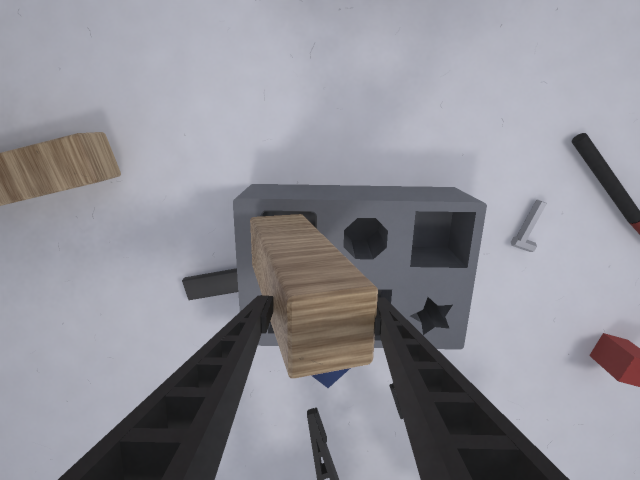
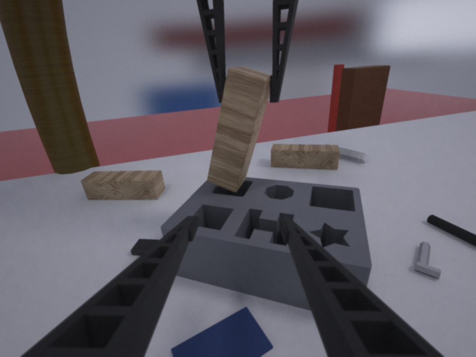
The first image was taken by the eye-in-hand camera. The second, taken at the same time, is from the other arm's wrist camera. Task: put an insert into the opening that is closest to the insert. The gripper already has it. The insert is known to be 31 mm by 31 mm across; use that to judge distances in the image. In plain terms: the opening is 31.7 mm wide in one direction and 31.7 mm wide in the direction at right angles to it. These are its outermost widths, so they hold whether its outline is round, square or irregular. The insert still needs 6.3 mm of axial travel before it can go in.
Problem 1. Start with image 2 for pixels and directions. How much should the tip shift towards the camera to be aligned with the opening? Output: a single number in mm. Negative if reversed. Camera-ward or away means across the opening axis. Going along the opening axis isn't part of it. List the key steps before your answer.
Image 2: tip at (226, 180), opening at (232, 186)
Image 1: tip at (277, 240), opening at (289, 237)
Let g be the gap along the axis, d the offset away from image 2's camera, and s the offset to the right in image 2
s ≈ -5.6 mm
In image 2 it looks 6.7 mm out along the axis: 0.88 g + 0.47 d + 0.01 s = 6.7
In image 1 it looks 3.5 mm out along the axis: 0.32 g - 0.73 d - 0.61 s = 3.5
Solving: g = 6.3 mm, d = 2.6 mm
Answer: +2.6
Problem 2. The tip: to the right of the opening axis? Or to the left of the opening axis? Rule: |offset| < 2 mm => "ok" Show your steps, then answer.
Tip at (226, 180), opening at (232, 186)
Gap along the axis ≈ 6.3 mm
Pushed straight in, it lands at (227, 186)
Its miss has a component of 5.6 px to the left
Scale that way ≈ 1.0 px/mm
Offset = 5.6 / 1.0 = 5.6 mm
Answer: left
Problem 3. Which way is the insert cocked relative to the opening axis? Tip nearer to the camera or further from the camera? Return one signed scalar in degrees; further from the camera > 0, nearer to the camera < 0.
+7
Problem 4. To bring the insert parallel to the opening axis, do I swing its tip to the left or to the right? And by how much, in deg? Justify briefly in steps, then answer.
Tip at (226, 180)
50 mm back along its center line: (237, 133)
If it were straight, that would be at (222, 130)
The difference has a component of 15.5 px to the right
At about 1.12 px/mm, that's 15.5 / 1.12 = 13.8 mm
Its tail end leans asin(13.8 / 50) = 16° that way, so its tip points to the left
Answer: 16 deg right
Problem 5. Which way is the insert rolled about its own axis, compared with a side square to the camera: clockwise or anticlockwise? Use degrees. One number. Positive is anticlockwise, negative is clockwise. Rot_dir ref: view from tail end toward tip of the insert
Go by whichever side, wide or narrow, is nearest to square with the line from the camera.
-15
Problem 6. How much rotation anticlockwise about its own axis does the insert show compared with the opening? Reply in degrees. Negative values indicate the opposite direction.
0
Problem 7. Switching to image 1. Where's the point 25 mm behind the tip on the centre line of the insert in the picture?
(286, 255)
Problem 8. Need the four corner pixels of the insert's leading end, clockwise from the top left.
(251, 218), (301, 215), (301, 261), (254, 265)
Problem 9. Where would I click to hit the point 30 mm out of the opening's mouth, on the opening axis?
(283, 255)
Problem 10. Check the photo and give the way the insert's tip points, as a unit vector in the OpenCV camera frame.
[-0.29, -0.30, 0.91]
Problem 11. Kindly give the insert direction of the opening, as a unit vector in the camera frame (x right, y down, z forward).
[0.01, -0.32, 0.95]
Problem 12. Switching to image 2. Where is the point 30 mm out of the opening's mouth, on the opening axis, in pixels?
(230, 158)
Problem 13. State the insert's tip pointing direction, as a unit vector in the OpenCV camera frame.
[-0.22, 0.83, 0.52]
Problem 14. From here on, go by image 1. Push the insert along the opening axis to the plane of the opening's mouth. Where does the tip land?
(278, 237)
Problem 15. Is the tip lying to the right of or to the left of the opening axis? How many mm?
5.9 mm left
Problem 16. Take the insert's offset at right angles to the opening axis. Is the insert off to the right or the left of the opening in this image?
The left
